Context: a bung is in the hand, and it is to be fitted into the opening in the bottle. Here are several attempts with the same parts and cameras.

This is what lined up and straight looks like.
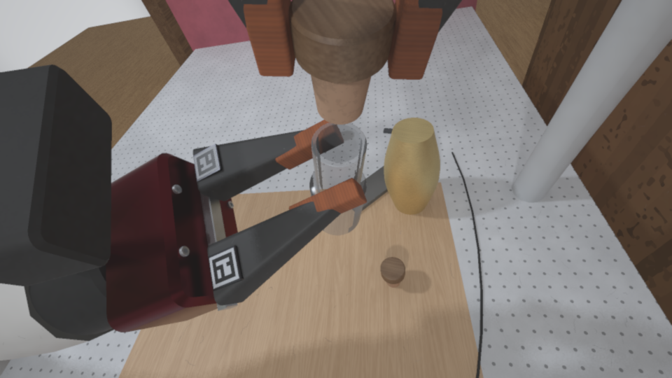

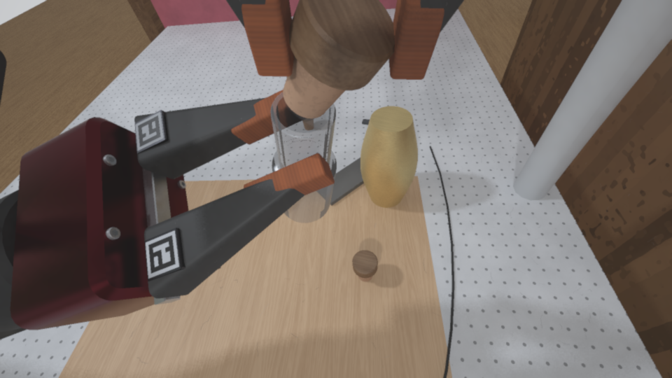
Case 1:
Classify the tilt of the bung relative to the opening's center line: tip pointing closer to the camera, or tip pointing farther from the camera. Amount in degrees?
Farther, 6°
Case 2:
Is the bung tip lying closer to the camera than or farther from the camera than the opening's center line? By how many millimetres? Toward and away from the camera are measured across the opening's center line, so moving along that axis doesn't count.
Farther, 2 mm
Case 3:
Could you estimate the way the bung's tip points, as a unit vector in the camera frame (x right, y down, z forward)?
[-0.43, 0.32, 0.84]
